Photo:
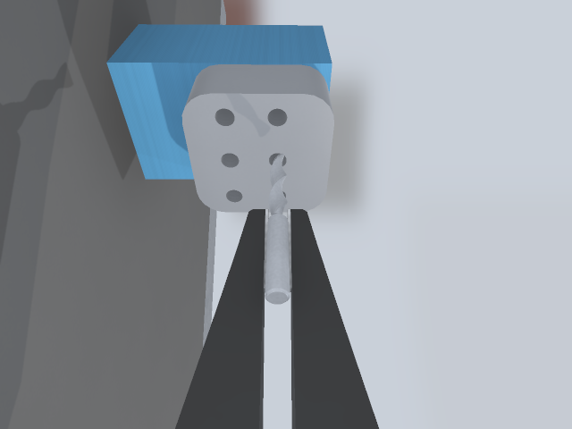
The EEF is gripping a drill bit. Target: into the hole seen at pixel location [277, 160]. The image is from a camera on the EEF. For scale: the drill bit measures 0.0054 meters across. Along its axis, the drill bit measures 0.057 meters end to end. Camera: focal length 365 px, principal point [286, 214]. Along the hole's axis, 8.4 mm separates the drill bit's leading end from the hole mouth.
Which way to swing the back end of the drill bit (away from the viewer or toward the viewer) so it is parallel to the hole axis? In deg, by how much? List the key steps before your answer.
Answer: If it were straight, the drill bit would be seen about 36° from end-on
It's seen about 31° from end-on
Its back end leans 36 - 31 = 5° toward the viewer, so its leading end points away from the viewer
Final answer: away, 5 deg

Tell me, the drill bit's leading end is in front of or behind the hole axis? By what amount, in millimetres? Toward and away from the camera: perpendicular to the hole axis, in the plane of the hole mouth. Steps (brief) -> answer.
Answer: Leading end at [278, 159], hole at [277, 160]
Gap along the axis ≈ 8.4 mm
Pushed straight in, it lands at [278, 145]
Its miss has a component of 15.3 px toward the viewer
Scale that way ≈ 2.32 px/mm
Offset = 15.3 / 2.32 = 6.6 mm
Final answer: in front, 6.6 mm

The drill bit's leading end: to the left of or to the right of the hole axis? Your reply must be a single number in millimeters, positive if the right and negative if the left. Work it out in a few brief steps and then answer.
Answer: Leading end at [278, 159], hole at [277, 160]
Gap along the axis ≈ 8.4 mm
Pushed straight in, it lands at [278, 145]
Its miss has a component of 0.7 px to the right
Scale that way ≈ 2.79 px/mm
Offset = 0.7 / 2.79 = 0.3 mm
Final answer: 0.3
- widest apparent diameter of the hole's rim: 18 px
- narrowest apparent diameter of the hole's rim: 14 px
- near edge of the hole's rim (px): [277, 153]
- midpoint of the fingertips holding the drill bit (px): [278, 211]
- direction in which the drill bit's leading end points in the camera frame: [-0.01, -0.63, 0.77]
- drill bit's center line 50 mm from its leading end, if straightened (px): [278, 284]
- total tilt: 5 deg
